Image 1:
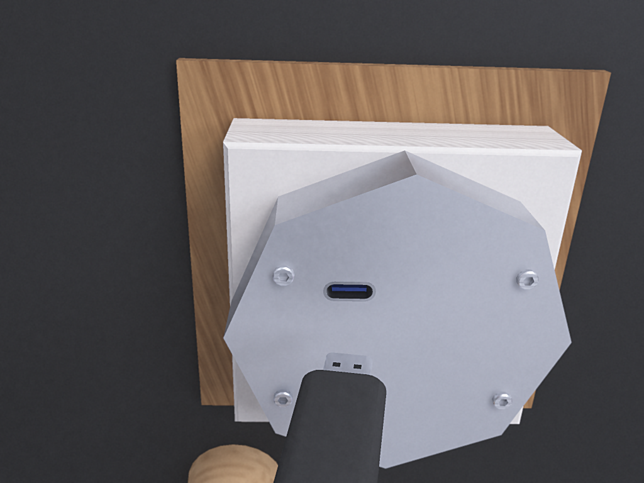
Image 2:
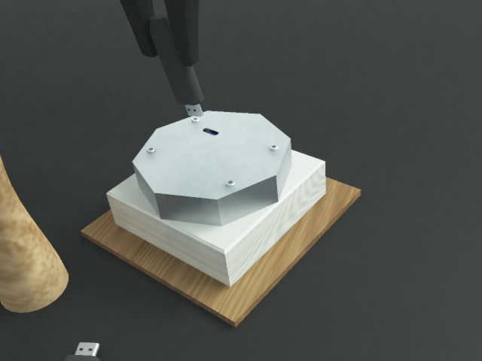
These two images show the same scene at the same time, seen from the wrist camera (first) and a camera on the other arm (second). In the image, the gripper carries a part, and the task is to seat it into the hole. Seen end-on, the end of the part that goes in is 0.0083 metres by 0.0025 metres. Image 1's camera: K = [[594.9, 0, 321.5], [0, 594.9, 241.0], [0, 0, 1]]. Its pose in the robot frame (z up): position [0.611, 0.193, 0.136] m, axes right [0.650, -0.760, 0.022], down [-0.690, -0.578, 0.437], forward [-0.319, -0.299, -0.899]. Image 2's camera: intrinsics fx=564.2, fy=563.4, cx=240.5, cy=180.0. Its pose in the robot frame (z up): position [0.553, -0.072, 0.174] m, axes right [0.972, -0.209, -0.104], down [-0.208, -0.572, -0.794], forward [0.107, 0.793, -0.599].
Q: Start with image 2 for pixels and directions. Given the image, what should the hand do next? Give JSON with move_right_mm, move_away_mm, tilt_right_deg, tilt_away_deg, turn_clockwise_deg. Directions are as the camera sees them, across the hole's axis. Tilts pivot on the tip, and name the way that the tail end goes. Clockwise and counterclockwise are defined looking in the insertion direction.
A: {"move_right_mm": 5.2, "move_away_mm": 4.1, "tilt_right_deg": 10, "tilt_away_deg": -5, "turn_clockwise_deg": 2}
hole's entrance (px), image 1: (349, 291)
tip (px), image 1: (349, 358)
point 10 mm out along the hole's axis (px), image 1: (353, 320)
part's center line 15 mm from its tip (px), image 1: (337, 421)
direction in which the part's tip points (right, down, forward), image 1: [0.16, -0.49, 0.86]
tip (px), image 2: (196, 115)
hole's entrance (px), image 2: (210, 131)
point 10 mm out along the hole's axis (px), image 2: (207, 113)
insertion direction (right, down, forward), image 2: [0.10, 0.79, 0.60]
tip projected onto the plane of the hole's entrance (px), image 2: (200, 138)
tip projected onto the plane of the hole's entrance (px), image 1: (345, 320)
